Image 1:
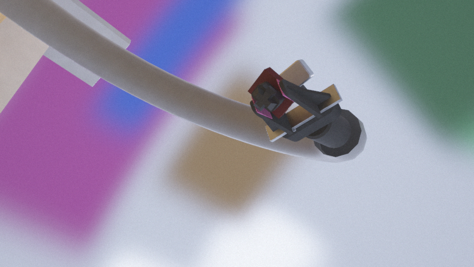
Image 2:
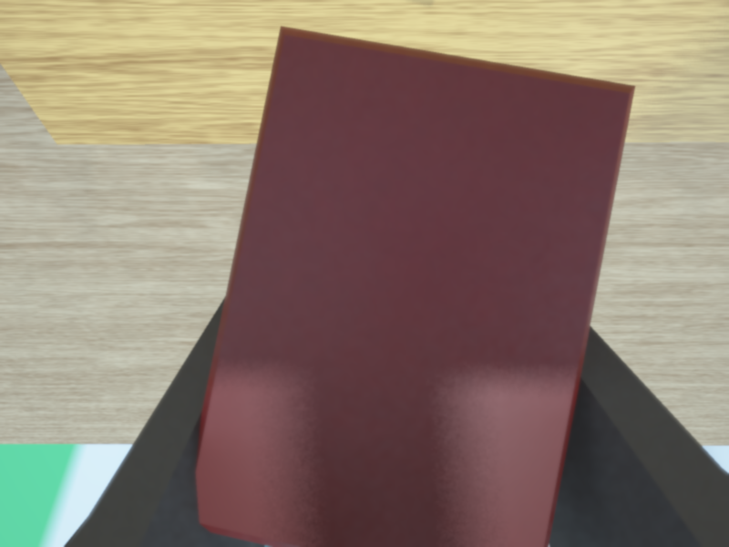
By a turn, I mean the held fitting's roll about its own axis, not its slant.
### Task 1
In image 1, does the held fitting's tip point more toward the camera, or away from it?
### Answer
toward
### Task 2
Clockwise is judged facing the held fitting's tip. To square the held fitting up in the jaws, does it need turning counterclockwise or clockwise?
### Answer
clockwise
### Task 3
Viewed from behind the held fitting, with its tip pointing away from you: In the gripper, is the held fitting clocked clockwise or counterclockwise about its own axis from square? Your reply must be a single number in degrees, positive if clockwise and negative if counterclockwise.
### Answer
16
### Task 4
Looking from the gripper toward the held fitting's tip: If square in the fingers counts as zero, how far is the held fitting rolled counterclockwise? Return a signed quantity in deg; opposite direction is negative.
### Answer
-16
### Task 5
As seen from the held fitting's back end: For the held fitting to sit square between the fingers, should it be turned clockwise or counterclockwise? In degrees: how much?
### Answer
counterclockwise, 16°
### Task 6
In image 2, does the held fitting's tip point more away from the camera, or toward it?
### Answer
away
